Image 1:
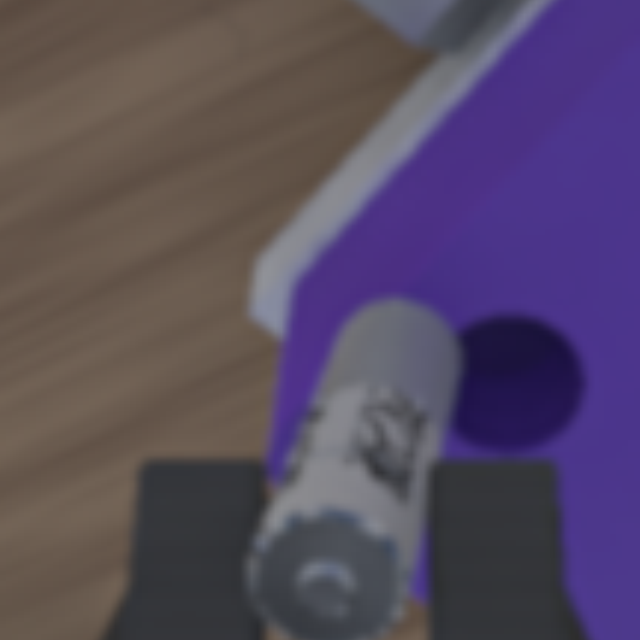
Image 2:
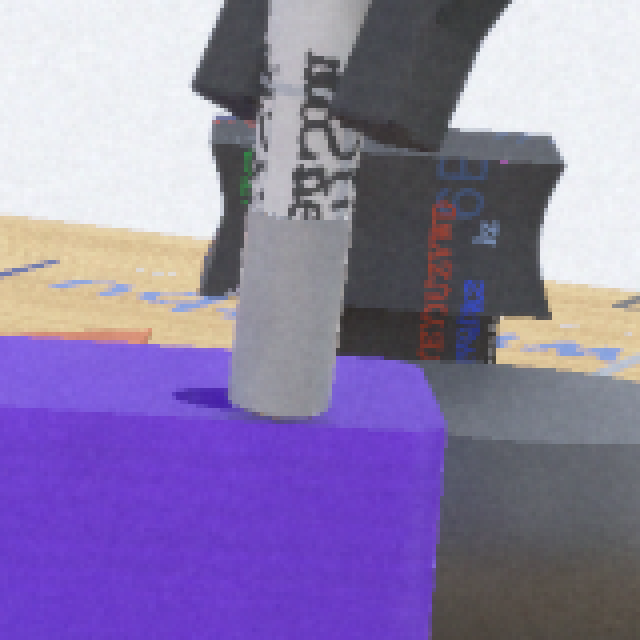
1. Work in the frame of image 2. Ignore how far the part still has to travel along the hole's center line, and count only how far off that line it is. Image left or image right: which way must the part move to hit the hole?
Image left
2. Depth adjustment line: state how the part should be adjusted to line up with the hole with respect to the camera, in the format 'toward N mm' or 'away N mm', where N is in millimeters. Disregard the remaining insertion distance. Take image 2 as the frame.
away 9.1 mm
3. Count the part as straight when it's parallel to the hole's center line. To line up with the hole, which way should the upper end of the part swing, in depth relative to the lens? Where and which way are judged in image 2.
Away from the lens
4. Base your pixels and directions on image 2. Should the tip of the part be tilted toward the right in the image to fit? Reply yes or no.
yes
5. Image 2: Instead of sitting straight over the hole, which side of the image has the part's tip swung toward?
Left
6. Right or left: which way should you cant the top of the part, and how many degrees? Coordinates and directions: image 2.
Left, 2 degrees
